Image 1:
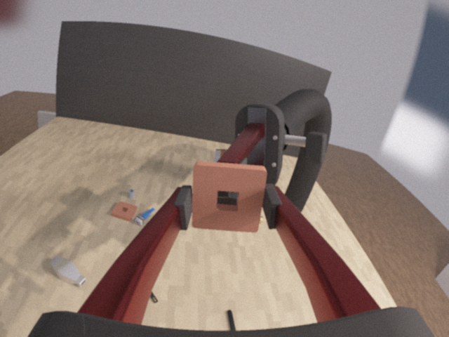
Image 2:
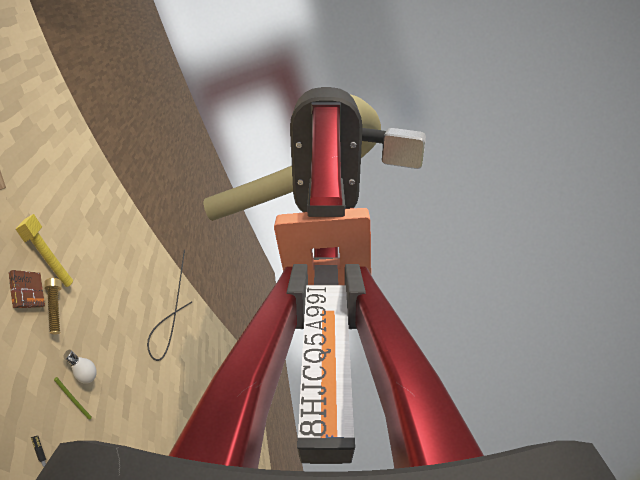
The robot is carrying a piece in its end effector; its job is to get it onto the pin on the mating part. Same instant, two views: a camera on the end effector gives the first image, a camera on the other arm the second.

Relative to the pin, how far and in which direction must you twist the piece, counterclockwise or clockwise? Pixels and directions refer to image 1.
Twist it 5° counterclockwise.

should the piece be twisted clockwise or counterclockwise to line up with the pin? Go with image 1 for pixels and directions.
counterclockwise

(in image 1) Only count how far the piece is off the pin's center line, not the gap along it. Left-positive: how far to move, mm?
3.3 mm

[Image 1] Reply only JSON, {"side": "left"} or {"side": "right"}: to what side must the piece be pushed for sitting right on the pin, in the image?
{"side": "left"}

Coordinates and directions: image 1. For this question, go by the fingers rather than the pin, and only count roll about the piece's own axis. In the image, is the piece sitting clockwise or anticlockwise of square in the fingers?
clockwise

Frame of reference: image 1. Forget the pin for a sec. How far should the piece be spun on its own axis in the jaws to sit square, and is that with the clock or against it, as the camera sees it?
5 degrees against the clock
